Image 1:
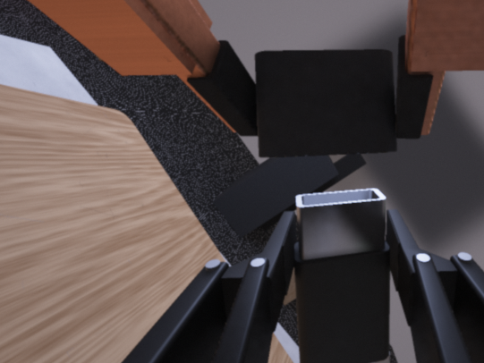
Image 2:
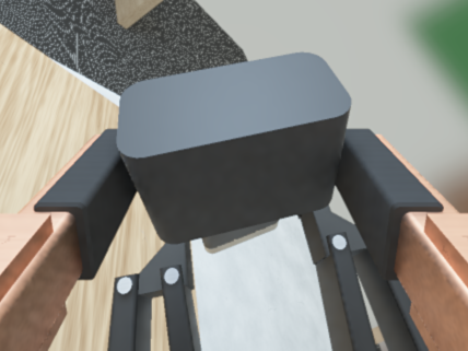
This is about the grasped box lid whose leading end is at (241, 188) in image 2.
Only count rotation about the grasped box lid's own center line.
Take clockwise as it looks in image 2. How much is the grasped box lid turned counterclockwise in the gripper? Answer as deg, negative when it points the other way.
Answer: 12.1
